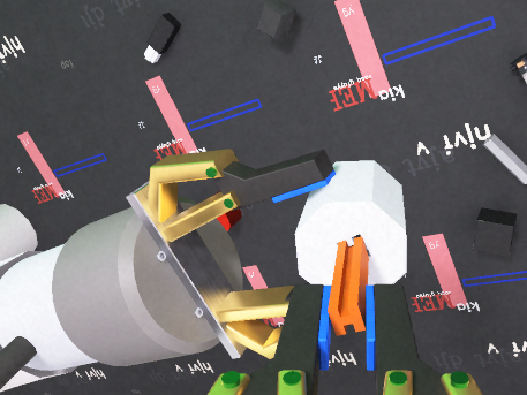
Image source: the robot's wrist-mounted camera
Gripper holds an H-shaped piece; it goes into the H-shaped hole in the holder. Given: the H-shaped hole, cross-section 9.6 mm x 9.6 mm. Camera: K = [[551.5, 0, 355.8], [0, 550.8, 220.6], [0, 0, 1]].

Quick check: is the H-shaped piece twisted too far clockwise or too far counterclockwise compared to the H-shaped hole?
clockwise
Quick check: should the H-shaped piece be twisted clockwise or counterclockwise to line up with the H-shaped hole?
counterclockwise
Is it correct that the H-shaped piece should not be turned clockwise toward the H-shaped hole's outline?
Yes
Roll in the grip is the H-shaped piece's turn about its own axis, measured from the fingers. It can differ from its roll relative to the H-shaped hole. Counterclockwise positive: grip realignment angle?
-15.3°
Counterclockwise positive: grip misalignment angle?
+15.3°
